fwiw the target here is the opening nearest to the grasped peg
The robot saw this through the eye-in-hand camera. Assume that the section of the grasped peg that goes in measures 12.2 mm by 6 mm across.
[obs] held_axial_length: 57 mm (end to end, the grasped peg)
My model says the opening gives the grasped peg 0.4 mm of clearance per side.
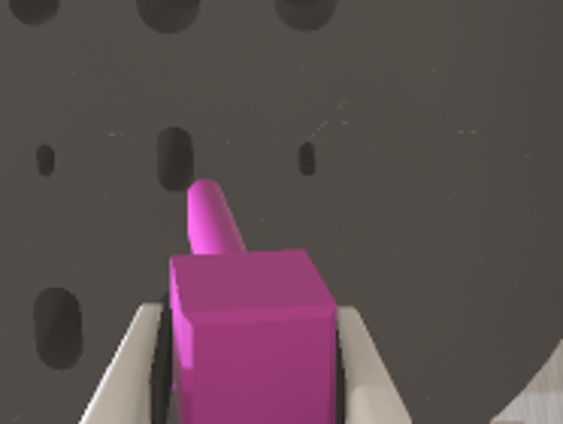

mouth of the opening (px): [175, 160]
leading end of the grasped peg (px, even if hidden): [204, 211]
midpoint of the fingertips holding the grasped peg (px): [248, 326]
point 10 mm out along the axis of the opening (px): [168, 180]
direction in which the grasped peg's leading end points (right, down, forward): [-0.10, -0.12, 0.99]
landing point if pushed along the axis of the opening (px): [209, 186]
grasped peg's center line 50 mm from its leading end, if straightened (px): [171, 387]
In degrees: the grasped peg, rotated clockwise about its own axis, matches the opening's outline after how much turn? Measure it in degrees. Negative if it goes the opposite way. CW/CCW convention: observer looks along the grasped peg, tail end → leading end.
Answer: -2
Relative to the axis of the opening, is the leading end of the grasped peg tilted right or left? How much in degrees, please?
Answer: left, 9 deg
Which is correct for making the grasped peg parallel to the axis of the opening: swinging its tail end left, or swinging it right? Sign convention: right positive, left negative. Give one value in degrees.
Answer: -9
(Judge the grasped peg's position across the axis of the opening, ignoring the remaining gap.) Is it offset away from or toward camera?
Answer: Away
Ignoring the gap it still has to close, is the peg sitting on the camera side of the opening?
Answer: No
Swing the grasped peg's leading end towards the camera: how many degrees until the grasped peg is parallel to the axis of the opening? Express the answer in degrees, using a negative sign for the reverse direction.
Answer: 7
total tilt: 12 deg
